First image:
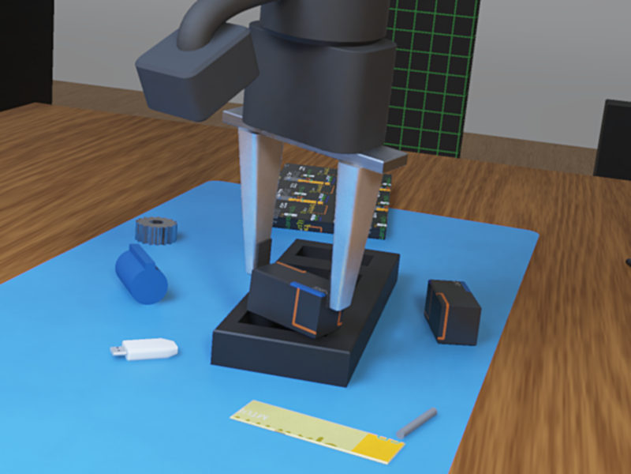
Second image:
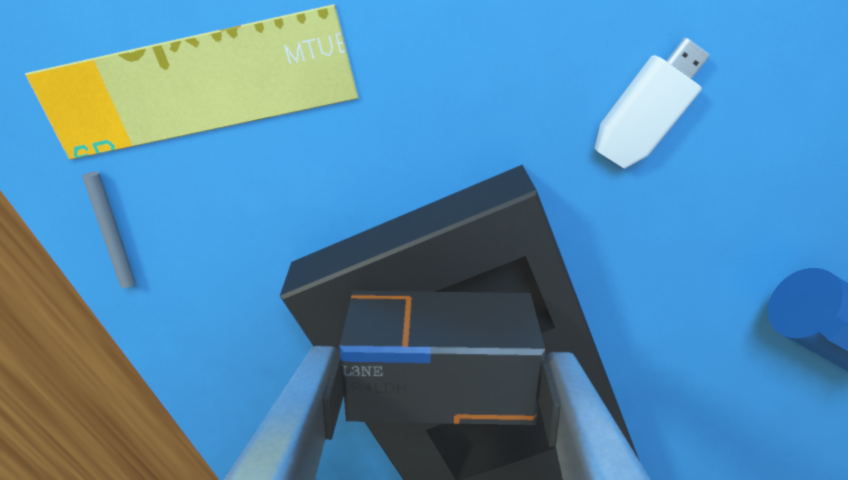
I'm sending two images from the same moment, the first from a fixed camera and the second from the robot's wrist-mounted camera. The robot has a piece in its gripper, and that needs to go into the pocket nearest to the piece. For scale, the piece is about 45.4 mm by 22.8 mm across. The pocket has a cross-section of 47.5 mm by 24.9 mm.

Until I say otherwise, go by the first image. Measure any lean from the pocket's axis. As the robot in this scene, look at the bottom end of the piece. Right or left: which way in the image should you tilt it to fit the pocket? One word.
right
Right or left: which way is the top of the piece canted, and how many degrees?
Right, 3 degrees
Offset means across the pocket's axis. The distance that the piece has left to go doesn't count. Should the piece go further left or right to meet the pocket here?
left
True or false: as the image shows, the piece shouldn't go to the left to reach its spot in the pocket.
False
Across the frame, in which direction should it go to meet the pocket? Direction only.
left
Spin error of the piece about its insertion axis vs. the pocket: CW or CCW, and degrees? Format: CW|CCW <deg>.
CW 24
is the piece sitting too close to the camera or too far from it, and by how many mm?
too close to the camera, 4 mm
